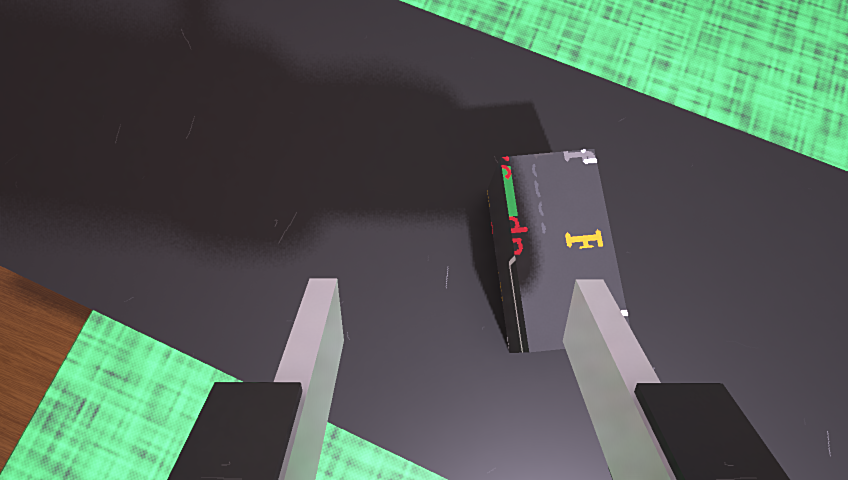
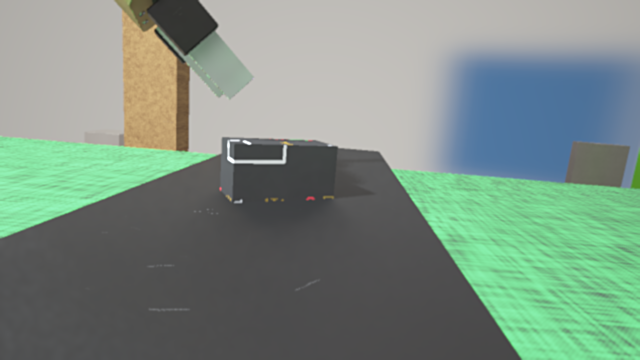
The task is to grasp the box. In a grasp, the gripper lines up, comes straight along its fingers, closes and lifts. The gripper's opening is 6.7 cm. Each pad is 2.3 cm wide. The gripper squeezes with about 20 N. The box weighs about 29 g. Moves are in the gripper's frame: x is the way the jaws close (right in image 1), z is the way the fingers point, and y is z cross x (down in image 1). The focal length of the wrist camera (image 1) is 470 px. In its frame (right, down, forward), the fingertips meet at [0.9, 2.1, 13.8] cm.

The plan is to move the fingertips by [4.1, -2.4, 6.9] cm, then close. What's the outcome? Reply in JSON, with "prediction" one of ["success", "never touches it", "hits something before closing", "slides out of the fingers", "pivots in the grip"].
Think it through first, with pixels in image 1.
Open fingertips: [465, 148] and [635, 149]
Their height above the table: 4.3 cm
Way in: clear.
The fingers overlap it by 0.6 cm from their tips.
Width at the pads: 3.8 cm
Once gripped, the pads press on it about 10° from head-on.
Weight: about 29 g
Center of mass: [549, 255]
The pads can hold that.
Answer: {"prediction": "success"}
